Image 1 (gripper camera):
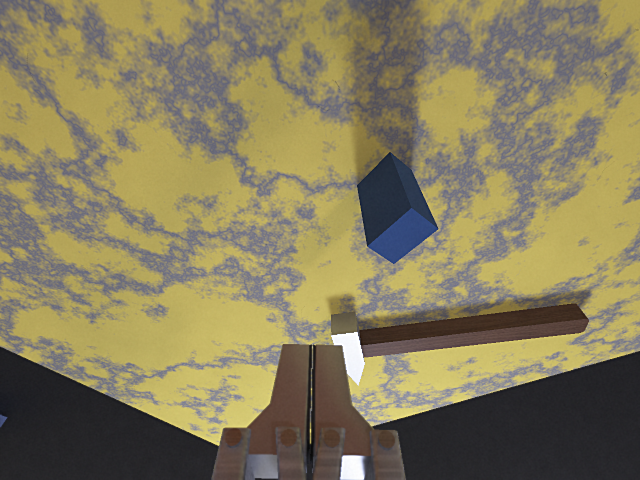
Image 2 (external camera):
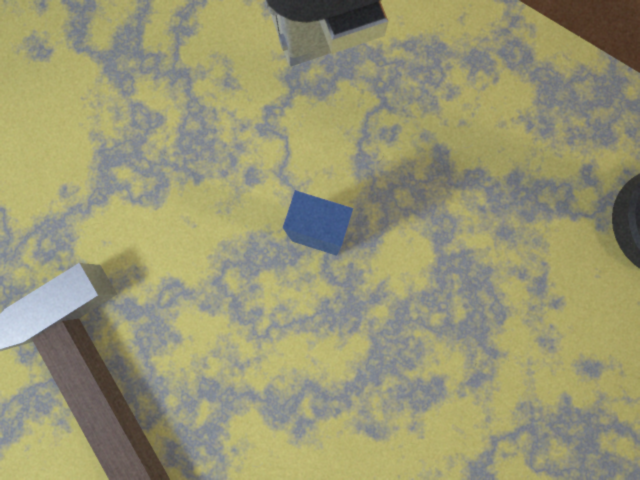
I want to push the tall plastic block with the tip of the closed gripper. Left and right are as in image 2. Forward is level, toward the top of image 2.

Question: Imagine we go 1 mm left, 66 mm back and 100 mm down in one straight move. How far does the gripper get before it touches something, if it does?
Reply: About 113 mm
